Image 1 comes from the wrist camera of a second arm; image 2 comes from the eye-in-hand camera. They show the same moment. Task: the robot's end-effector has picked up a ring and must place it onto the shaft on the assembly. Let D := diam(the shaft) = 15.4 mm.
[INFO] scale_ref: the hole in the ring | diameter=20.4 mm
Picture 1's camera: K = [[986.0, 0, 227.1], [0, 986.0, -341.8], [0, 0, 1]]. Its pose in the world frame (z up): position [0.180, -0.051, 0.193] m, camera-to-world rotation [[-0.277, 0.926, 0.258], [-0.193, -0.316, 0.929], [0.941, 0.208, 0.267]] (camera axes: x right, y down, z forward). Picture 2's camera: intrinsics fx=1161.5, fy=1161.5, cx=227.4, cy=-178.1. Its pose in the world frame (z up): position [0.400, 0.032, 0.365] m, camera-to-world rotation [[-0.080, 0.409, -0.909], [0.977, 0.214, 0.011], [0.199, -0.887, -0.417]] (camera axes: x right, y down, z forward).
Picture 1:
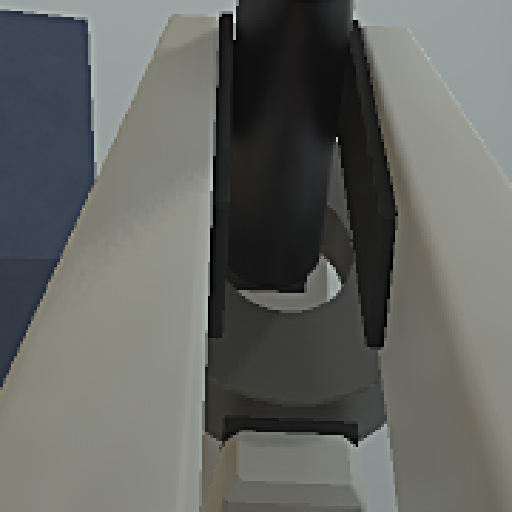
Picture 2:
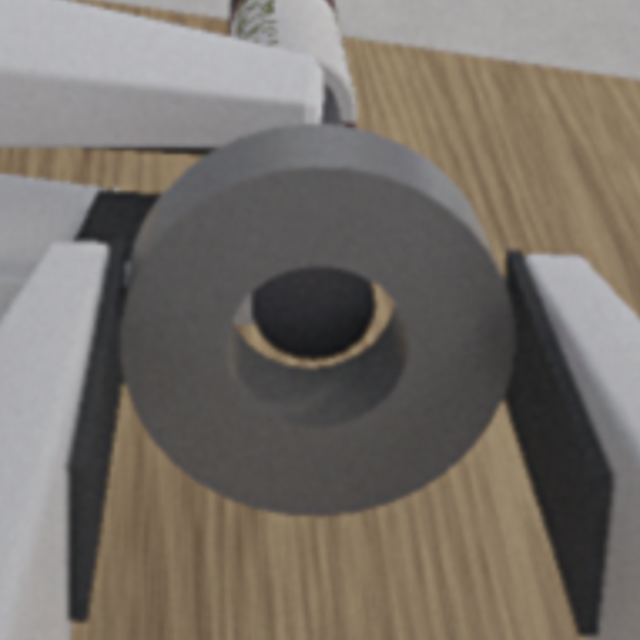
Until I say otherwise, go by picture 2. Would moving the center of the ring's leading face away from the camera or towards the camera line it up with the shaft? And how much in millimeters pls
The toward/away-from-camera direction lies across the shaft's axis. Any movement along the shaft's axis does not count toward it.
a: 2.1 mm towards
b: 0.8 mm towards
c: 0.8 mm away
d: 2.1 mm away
d
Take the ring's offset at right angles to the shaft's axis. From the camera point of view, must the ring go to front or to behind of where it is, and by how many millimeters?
To behind, 2.1 mm
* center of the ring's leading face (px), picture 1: (283, 244)
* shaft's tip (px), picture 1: (269, 239)
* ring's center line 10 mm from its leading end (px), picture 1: (277, 293)
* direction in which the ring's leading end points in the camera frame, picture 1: [0.06, -0.94, -0.34]
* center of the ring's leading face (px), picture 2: (310, 292)
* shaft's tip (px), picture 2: (313, 305)
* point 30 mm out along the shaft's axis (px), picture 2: (333, 496)
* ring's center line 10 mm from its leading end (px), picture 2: (317, 345)
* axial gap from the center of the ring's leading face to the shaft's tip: 0.4 mm
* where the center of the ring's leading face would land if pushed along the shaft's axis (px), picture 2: (310, 290)
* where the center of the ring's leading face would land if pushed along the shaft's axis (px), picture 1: (283, 242)
